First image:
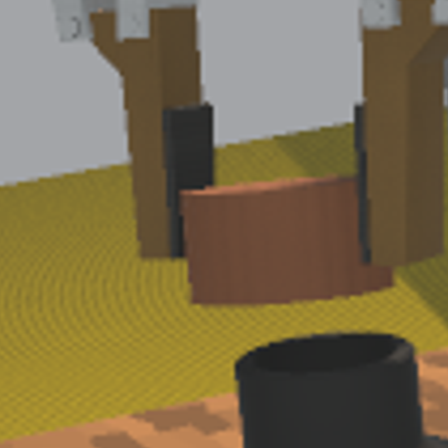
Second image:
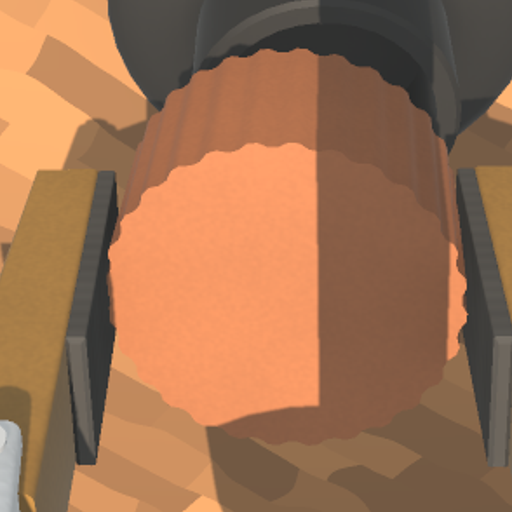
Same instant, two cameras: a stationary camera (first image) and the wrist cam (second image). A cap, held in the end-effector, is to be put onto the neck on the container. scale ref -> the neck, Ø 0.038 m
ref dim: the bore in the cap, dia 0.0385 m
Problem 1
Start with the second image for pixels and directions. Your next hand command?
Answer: Swing the cap's back end 2° right and 7° farther from the camera, pivoting on its leading end. Move the cap 4.6 mm right and 2.2 mm closer to the camera. Then guide it straight on.
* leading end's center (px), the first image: [292, 293]
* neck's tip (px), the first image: [323, 353]
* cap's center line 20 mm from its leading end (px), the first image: [283, 199]
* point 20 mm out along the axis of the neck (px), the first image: [313, 261]
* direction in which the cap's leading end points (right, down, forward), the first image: [0.10, 0.99, 0.07]
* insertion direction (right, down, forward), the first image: [0.14, 0.97, 0.19]
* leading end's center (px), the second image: [292, 192]
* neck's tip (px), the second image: [324, 116]
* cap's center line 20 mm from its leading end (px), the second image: [284, 284]
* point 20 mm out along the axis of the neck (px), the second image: [328, 211]
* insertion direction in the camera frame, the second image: [0.06, -0.47, 0.88]
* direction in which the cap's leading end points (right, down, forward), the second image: [0.11, -0.36, 0.93]
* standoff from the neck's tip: 13.6 mm
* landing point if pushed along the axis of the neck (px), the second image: [291, 130]
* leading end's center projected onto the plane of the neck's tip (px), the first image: [299, 355]
